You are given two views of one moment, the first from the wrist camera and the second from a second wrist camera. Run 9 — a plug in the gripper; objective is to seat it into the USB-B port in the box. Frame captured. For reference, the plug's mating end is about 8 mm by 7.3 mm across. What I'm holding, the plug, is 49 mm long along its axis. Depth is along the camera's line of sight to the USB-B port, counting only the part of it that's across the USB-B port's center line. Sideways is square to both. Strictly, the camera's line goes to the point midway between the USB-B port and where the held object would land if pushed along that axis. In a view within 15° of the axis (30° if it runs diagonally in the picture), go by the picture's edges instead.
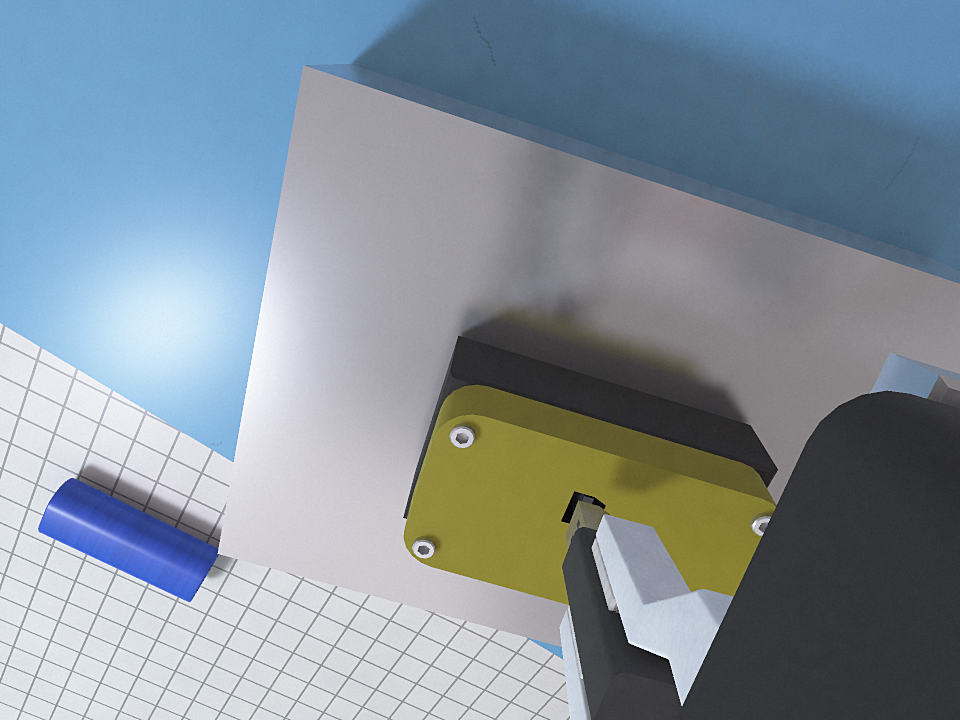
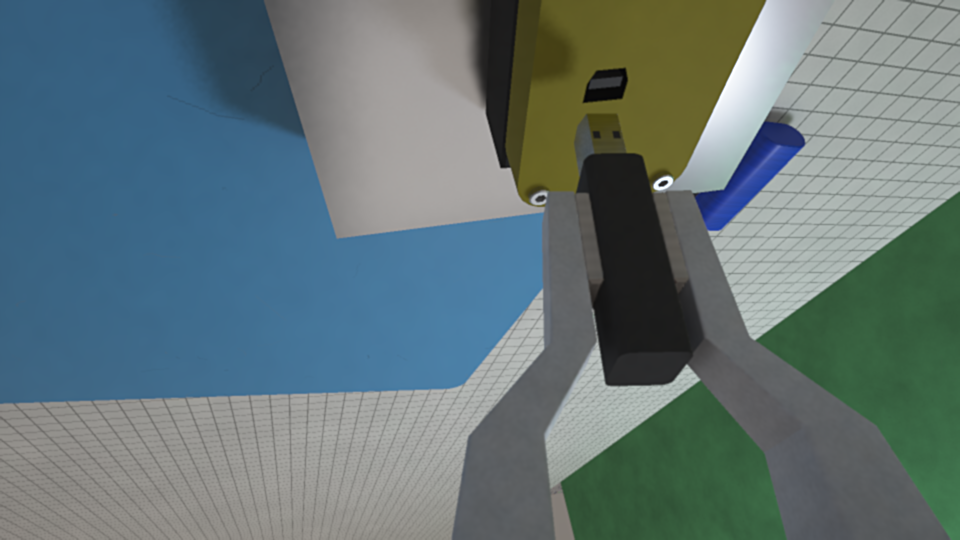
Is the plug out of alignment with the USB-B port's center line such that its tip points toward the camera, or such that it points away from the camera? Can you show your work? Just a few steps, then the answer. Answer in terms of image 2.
Tip at (598, 127)
30 mm back along its center line: (624, 260)
If it were straight, that would be at (652, 259)
The difference has a component of 7.1 px toward the camera
At about 3.03 px/mm, that's 7.1 / 3.03 = 2.3 mm
Its back end leans asin(2.3 / 30) = 4° that way, so its tip points away from the camera
=> away
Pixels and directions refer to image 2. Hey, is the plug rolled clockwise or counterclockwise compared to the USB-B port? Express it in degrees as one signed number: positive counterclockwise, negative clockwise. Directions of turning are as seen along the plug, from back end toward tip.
1
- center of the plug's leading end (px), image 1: (588, 521)
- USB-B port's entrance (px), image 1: (584, 511)
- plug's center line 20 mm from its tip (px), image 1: (606, 581)
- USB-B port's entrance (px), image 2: (606, 85)
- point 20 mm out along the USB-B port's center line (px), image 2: (640, 160)
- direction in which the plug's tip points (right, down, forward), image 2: [-0.03, -0.84, 0.55]
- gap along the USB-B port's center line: 9.5 mm
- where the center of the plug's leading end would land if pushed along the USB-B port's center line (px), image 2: (584, 93)
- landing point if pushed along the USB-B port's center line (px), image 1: (584, 493)
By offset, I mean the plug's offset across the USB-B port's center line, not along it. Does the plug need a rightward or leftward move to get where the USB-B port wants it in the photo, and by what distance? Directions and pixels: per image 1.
Leftward, 0.6 mm
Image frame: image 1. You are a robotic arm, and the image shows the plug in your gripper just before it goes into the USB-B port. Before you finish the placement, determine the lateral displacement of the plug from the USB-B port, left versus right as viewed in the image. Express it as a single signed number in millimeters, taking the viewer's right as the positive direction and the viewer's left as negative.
+0.6 mm
